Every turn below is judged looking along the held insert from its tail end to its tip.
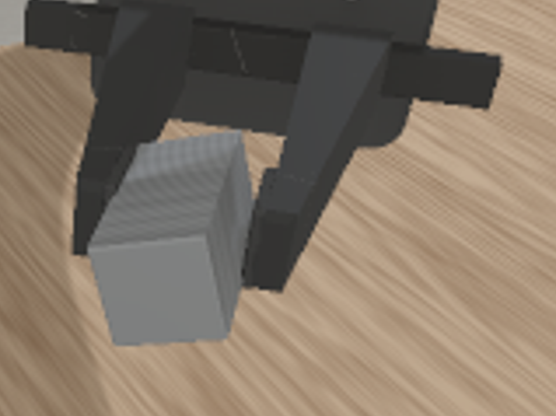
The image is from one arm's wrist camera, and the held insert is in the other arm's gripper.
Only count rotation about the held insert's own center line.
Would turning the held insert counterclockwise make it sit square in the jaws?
Yes

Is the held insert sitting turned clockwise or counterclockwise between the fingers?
Clockwise
